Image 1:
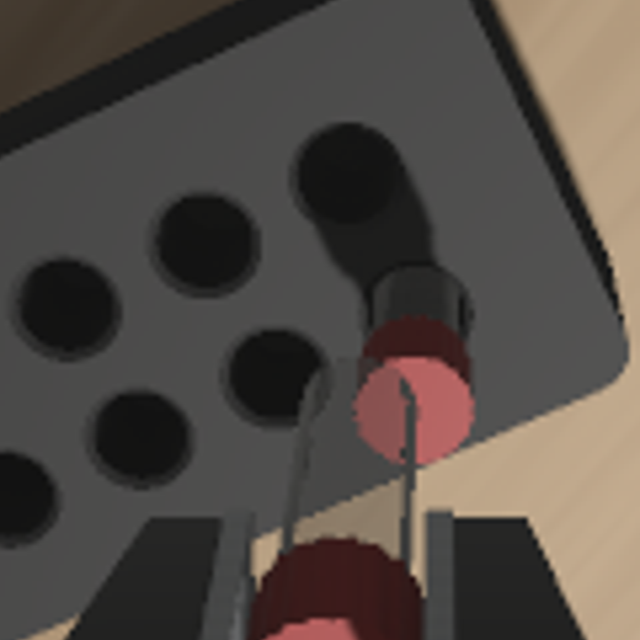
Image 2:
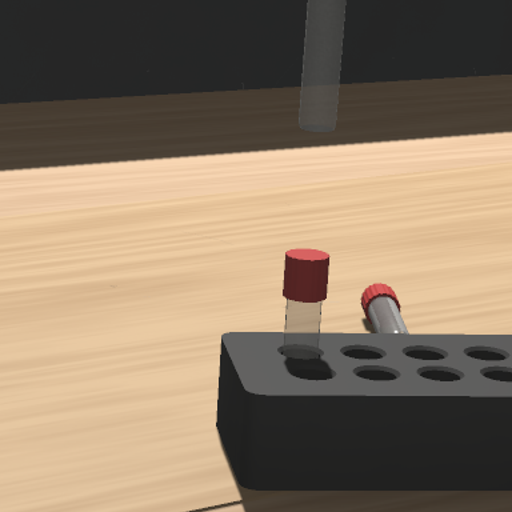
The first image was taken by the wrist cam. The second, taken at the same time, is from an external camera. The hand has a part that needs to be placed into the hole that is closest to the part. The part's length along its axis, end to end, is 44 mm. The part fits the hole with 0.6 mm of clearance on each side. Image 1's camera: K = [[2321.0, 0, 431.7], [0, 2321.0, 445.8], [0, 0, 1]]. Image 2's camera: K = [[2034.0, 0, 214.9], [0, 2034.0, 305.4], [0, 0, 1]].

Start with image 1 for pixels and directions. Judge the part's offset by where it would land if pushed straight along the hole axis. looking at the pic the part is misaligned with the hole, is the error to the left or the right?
to the right

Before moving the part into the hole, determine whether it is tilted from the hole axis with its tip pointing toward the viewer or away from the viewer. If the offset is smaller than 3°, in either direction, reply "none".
none

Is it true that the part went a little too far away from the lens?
No
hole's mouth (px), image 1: [346, 178]
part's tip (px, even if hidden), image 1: [360, 405]
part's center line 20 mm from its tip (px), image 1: [348, 520]
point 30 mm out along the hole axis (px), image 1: [334, 282]
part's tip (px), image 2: [316, 128]
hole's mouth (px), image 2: [312, 372]
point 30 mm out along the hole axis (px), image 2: [321, 250]
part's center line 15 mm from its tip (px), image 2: [321, 63]
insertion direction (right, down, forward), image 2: [-0.06, 0.96, 0.29]
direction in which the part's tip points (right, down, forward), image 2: [-0.06, 0.95, 0.30]
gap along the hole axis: 58.8 mm
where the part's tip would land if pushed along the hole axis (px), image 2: [299, 371]
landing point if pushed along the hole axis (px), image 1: [377, 173]

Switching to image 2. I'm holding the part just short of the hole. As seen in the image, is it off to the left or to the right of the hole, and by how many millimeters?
To the left, 3.0 mm

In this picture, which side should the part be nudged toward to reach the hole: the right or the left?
It should be nudged toward the right.
